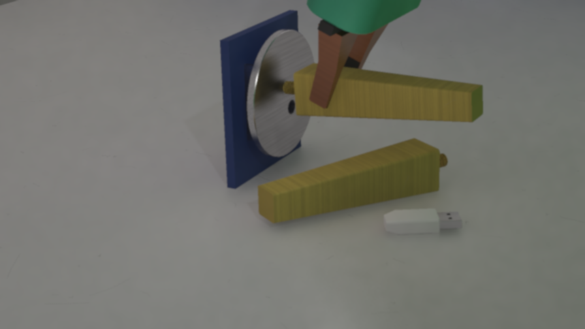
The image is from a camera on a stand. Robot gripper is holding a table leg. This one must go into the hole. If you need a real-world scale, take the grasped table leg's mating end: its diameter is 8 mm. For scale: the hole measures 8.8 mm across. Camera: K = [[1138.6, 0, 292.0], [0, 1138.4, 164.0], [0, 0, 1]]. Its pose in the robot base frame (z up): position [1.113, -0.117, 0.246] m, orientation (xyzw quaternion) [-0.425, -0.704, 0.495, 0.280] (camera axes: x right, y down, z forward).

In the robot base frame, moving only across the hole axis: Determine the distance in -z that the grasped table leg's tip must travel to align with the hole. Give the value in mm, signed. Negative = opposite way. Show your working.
Move down in the image ≈ 11.0 mm, along [0.34, 0.00, -0.94]
Move away from the camera ≈ 10.7 mm, along [-0.94, 0.00, -0.34]
z: 11.0 × -0.94 + 10.7 × -0.34 = -14.0 mm
Answer: +14.0
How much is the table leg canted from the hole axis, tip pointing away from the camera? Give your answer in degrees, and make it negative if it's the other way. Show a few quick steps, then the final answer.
If it were straight, the table leg would be seen about 62° from end-on
It's seen about 60° from end-on
Its tail end leans 62 - 60 = 2° toward the camera, so its tip points away from the camera
Answer: +2
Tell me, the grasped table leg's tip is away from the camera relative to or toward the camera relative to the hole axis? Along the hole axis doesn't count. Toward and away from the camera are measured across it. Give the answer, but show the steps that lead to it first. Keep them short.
Tip at (286, 87), hole at (291, 107)
Gap along the axis ≈ 0.3 mm
Pushed straight in, it lands at (285, 87)
Its miss has a component of 8.5 px toward the camera
Scale that way ≈ 0.79 px/mm
Offset = 8.5 / 0.79 = 10.8 mm
Answer: Toward
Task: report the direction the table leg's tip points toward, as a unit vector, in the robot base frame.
[-0.01, -1.00, -0.05]
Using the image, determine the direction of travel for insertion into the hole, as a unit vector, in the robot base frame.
[0.00, -1.00, 0.00]
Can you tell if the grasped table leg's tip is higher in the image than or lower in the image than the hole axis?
Higher
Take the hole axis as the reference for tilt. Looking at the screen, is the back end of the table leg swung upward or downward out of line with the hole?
upward
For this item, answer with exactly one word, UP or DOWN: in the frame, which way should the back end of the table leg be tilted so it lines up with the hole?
DOWN
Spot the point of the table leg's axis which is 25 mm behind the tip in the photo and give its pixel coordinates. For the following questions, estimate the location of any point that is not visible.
(323, 90)
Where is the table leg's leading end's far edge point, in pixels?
(289, 87)
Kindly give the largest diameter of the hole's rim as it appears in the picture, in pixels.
15
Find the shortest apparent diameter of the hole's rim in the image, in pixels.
7
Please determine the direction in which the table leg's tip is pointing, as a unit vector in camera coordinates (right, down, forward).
[-0.87, -0.11, 0.49]
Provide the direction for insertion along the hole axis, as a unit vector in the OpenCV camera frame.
[-0.88, -0.15, 0.46]
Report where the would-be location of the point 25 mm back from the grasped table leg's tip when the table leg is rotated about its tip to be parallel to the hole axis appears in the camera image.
(324, 92)
